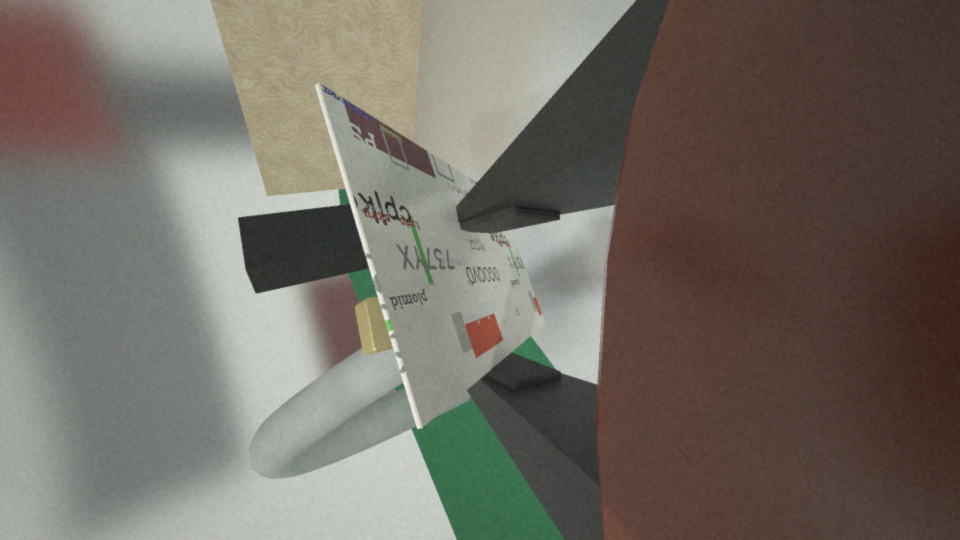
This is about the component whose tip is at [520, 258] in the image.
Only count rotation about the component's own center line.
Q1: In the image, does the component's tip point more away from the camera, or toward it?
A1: Away

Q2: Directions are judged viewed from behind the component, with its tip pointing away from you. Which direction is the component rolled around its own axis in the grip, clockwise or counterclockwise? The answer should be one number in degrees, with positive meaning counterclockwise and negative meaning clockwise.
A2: 20
